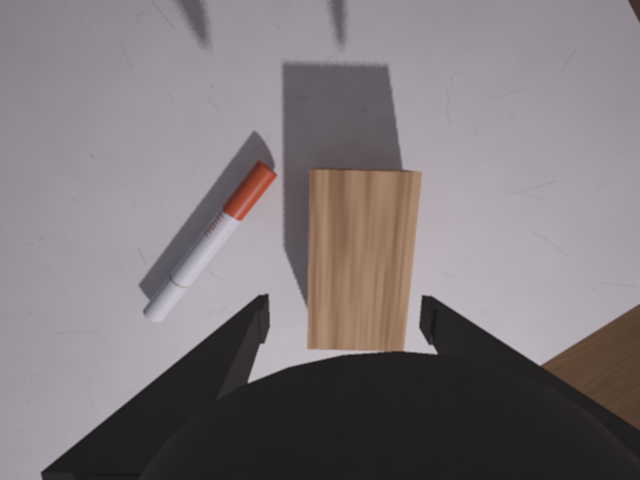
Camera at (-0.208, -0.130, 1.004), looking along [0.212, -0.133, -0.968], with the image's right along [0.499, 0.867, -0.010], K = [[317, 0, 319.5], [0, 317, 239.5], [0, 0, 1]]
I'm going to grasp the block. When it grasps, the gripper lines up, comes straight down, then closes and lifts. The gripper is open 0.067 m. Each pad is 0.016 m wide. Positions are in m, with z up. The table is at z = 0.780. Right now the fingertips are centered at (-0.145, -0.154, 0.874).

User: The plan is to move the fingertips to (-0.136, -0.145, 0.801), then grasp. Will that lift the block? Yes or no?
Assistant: Yes

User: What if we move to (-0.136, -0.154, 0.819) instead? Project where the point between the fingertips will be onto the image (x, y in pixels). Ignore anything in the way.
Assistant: (346, 280)

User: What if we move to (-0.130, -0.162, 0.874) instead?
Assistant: (345, 344)
